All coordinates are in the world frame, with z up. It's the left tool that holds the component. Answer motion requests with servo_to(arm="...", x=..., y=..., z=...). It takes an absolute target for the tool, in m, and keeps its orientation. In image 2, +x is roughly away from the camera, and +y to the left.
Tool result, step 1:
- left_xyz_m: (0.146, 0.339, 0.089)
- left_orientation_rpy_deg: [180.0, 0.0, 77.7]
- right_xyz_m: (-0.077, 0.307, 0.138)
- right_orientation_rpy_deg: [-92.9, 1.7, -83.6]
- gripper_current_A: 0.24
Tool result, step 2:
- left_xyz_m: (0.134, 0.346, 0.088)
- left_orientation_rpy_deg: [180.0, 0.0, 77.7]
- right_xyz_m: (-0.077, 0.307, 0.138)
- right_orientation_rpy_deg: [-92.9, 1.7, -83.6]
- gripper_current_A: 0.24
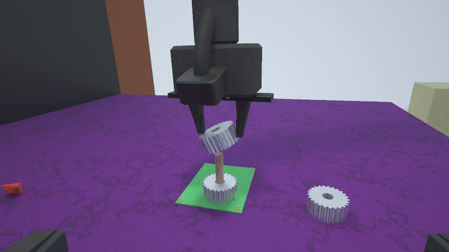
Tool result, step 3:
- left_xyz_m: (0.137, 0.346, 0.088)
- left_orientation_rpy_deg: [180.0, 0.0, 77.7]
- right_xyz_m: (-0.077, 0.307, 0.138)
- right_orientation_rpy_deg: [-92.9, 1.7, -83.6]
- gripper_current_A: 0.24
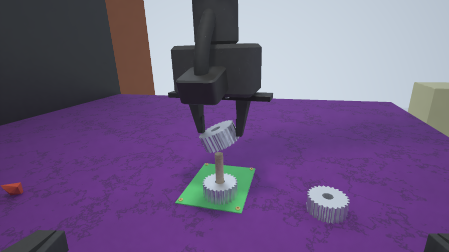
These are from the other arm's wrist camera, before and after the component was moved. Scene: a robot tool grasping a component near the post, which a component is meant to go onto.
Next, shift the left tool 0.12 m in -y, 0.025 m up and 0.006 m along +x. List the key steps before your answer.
Now at (0.137, 0.346, 0.088)
Move by (0.006, -0.120, 0.025)
x: 0.137 + 0.006 = 0.143
y: 0.346 - 0.120 = 0.226
z: 0.088 + 0.025 = 0.113
=> servo_to(arm="left", x=0.143, y=0.226, z=0.113)
